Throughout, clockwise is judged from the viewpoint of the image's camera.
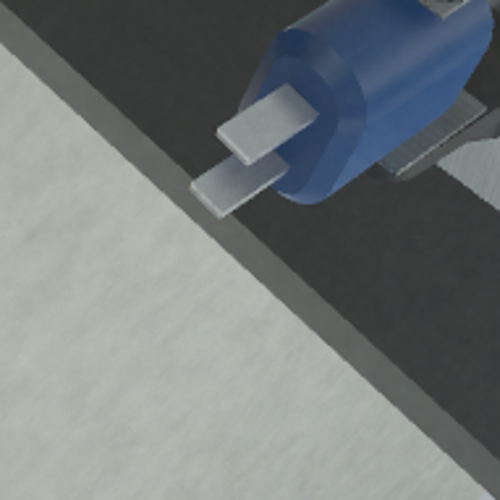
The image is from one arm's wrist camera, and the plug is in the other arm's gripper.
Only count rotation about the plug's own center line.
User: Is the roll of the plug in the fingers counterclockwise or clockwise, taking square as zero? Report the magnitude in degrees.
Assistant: Clockwise, 12°

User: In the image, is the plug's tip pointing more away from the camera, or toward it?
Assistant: Toward

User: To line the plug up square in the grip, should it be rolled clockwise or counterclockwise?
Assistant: Counterclockwise
